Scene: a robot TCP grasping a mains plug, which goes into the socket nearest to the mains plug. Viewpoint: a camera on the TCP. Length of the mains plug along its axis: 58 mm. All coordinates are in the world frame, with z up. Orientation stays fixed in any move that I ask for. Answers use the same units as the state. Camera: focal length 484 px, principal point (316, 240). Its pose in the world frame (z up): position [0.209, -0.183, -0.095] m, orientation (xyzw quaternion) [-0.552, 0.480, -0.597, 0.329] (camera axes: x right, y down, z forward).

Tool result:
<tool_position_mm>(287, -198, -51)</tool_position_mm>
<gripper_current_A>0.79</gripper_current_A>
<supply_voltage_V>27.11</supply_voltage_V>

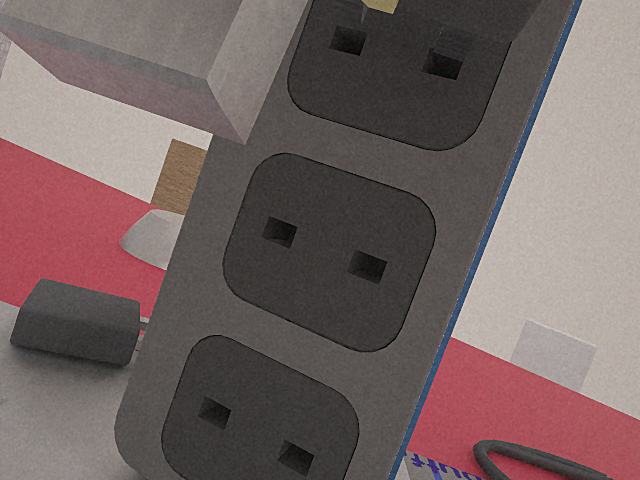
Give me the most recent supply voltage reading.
27.11 V

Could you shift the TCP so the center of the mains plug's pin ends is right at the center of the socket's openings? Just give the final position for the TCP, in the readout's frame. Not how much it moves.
(292, -200, -53)
